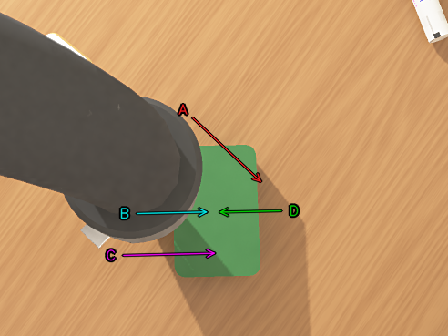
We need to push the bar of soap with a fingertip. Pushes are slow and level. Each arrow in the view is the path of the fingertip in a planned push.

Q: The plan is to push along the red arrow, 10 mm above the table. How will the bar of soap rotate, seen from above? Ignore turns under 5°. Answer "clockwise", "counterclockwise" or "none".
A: clockwise
